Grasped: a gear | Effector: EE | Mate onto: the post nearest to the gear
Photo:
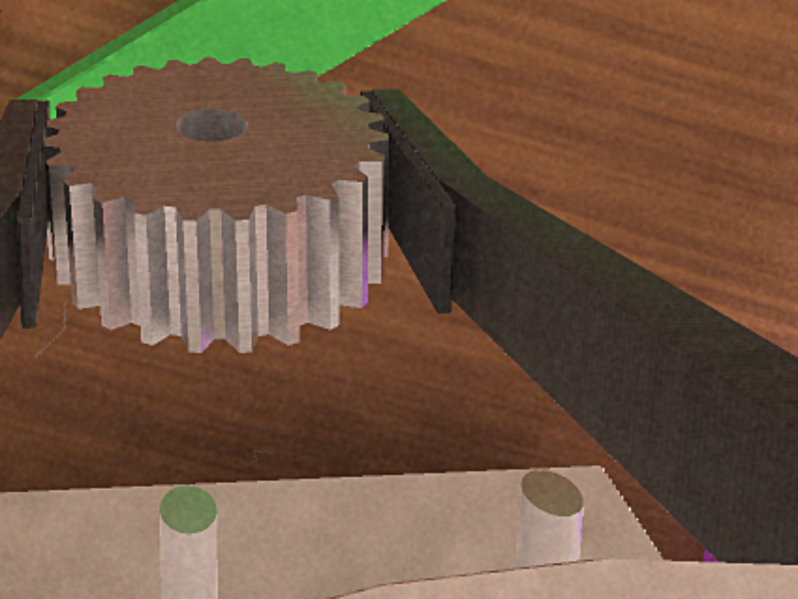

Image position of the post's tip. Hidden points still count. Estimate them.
[188, 509]
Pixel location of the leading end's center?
[215, 236]
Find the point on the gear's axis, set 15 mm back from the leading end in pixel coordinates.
[212, 142]
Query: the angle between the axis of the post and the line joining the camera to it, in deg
46 degrees
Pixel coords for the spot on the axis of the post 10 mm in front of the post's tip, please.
[187, 450]
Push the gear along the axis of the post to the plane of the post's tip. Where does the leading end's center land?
[217, 480]
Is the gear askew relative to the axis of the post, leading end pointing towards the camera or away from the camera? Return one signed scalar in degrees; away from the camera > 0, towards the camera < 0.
+2
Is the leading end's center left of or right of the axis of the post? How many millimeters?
right, 5 mm
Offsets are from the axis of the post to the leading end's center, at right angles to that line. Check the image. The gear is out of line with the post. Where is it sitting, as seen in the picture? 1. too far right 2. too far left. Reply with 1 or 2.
1
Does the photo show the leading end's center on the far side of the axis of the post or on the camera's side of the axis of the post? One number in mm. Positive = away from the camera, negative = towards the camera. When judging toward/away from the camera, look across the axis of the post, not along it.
+5
